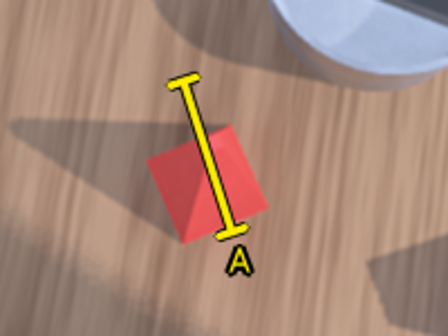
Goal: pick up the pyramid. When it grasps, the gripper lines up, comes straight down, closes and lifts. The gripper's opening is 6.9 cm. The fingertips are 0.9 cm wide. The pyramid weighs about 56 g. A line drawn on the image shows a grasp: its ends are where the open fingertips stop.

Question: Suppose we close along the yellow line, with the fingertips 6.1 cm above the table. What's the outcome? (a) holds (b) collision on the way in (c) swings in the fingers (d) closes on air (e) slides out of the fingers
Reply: a
